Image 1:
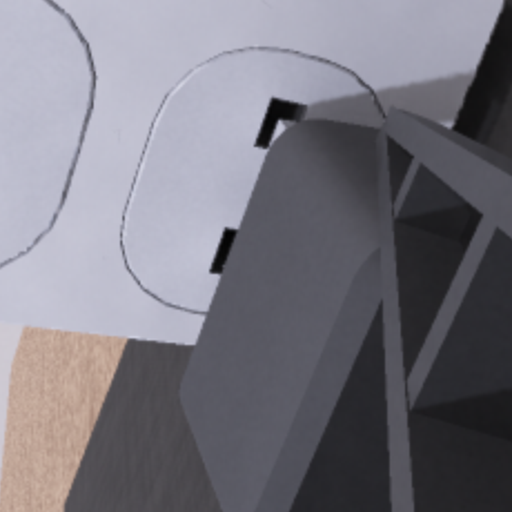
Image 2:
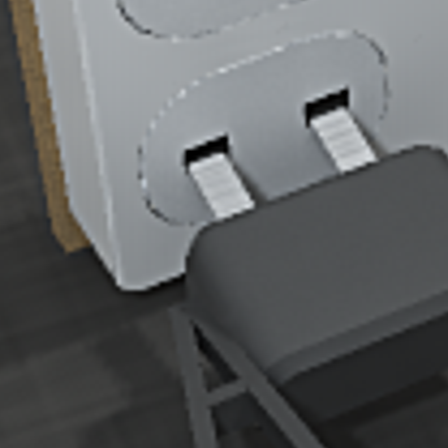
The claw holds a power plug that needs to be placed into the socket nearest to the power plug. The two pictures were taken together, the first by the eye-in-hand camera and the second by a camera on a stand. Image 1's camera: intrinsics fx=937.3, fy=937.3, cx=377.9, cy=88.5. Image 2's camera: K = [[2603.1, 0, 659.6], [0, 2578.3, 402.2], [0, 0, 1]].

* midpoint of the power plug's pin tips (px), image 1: (258, 202)
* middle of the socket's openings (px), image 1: (257, 190)
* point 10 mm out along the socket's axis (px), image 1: (271, 224)
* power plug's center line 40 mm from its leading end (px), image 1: (374, 386)
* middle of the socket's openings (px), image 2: (267, 131)
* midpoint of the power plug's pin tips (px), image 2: (265, 140)
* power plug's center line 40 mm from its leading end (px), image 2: (377, 329)
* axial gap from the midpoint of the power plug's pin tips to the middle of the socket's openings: 2 mm
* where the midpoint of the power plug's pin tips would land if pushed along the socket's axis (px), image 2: (261, 134)
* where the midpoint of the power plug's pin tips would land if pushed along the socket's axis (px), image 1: (256, 197)

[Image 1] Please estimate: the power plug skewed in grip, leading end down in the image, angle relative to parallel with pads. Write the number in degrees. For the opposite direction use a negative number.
0

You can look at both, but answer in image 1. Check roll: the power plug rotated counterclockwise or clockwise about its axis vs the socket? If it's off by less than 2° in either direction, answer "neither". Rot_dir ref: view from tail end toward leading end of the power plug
neither

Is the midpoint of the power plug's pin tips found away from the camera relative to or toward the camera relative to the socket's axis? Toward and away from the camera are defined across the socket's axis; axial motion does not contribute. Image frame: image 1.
away

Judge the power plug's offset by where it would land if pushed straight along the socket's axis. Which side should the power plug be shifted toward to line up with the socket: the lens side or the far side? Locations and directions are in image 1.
the lens side

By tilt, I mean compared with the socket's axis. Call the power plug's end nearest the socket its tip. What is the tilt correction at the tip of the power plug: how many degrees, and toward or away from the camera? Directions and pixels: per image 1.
7° away from the camera

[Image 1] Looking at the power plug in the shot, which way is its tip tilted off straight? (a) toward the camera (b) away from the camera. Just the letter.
a

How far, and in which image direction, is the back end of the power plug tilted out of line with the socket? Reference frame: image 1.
7° to the right

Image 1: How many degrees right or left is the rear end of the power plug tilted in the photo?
7° right.

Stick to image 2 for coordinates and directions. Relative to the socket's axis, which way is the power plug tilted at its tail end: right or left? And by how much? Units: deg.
left, 4°

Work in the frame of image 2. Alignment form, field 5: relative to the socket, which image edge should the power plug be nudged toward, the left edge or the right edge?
Right edge

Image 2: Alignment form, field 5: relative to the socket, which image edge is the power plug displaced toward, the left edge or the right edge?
Left edge
